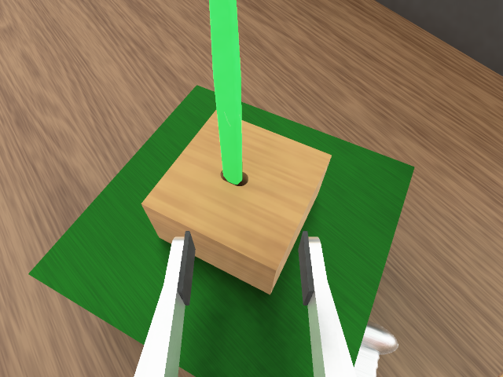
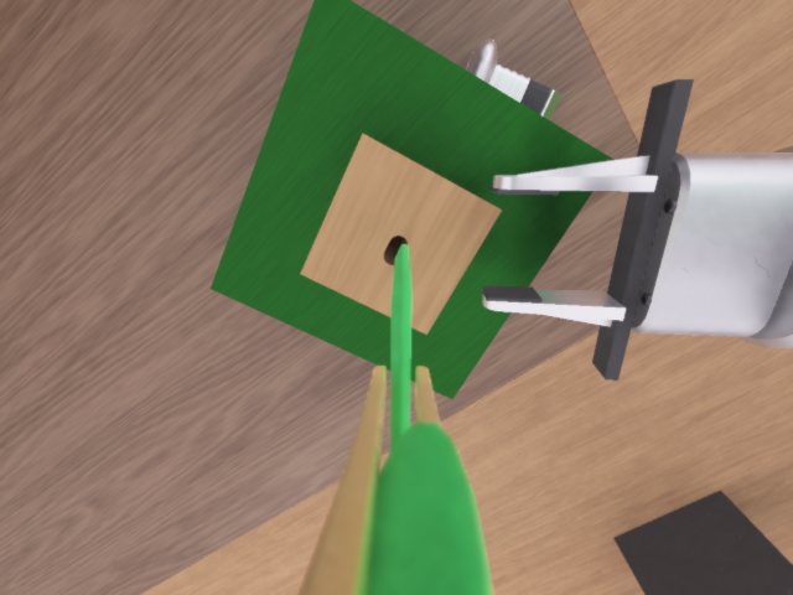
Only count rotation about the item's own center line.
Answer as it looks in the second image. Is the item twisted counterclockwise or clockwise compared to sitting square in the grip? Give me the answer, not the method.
Clockwise
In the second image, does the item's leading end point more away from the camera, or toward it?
Away
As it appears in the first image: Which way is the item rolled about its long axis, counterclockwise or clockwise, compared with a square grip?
Clockwise
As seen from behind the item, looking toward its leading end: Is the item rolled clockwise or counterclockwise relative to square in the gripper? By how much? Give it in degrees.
Clockwise, 24 degrees
